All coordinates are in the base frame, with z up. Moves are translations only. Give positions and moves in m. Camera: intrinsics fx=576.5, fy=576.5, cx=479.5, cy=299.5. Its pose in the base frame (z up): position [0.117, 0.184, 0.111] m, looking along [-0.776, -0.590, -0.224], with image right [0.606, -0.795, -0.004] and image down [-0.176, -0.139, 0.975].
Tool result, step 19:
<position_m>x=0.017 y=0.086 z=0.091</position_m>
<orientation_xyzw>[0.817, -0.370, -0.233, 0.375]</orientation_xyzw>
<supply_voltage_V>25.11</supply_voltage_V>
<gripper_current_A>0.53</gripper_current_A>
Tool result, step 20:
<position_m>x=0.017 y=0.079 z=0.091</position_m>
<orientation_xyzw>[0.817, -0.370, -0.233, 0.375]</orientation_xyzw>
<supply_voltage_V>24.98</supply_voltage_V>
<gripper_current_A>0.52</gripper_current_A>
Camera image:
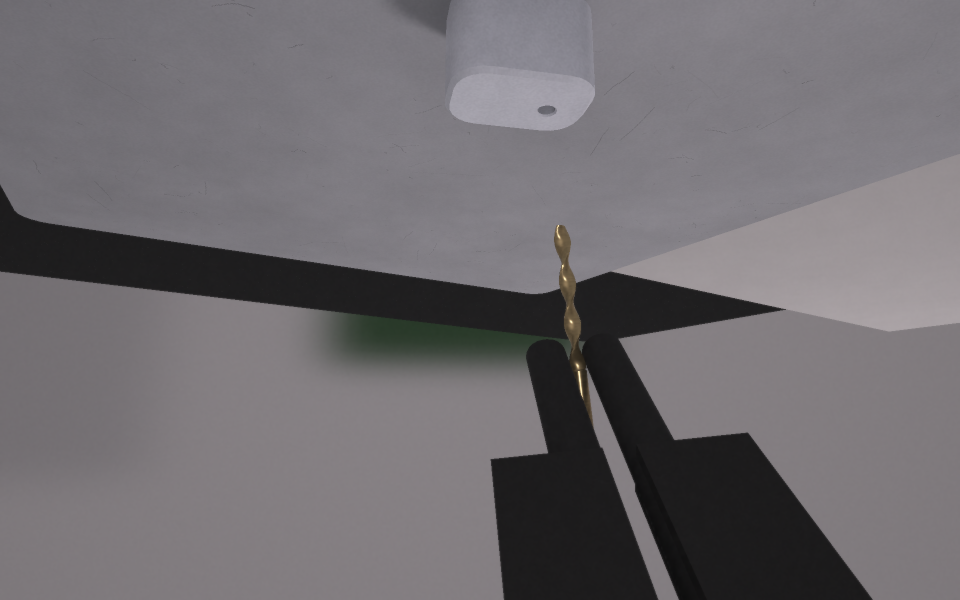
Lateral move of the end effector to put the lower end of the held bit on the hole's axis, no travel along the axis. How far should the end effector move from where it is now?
x=-0.006 y=-0.002 z=0.000

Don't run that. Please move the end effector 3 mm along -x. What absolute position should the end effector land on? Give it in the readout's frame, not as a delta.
x=0.014 y=0.079 z=0.091

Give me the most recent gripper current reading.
0.52 A
